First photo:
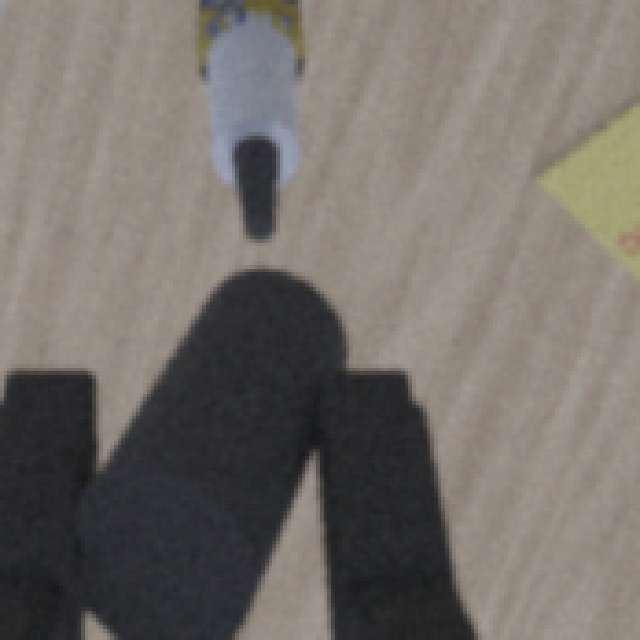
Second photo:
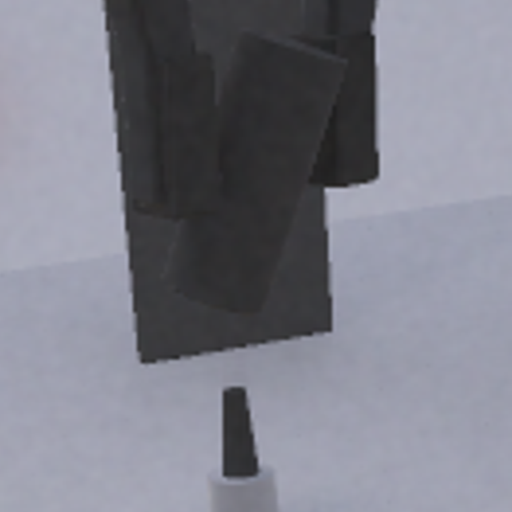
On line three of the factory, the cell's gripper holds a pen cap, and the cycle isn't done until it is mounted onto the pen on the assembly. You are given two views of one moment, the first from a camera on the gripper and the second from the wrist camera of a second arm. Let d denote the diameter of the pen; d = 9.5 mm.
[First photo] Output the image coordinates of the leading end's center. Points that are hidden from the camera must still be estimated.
(273, 341)

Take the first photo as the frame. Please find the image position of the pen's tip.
(259, 229)

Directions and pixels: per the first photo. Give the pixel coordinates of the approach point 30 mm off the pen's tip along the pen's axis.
(273, 502)

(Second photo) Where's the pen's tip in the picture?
(234, 390)

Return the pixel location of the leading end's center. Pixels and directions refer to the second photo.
(212, 294)

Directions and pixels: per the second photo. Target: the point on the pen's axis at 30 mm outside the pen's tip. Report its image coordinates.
(215, 143)

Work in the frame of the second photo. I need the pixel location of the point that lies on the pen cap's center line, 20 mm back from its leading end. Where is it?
(264, 135)

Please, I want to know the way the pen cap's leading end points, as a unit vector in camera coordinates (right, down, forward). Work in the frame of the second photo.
[-0.29, 0.90, 0.33]

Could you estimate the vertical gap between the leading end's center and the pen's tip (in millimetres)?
11.9

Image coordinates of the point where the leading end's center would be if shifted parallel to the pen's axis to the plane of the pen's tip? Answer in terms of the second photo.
(220, 389)

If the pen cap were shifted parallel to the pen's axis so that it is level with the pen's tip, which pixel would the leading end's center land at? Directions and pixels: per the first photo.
(267, 245)

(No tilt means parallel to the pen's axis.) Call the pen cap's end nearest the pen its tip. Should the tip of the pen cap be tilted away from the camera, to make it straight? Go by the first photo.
No

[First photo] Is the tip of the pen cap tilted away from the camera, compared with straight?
Yes

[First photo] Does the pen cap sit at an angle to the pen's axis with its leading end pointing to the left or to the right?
right

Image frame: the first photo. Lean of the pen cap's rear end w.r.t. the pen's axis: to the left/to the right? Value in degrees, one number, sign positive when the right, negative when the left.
-16

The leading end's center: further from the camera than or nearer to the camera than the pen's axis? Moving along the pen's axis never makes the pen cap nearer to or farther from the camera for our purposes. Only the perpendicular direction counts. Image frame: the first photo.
further

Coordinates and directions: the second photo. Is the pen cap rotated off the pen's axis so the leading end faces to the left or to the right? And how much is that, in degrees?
22° left

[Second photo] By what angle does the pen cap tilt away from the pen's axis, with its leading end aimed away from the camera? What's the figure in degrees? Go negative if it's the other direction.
3

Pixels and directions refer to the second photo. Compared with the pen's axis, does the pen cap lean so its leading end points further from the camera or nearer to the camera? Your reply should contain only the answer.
further
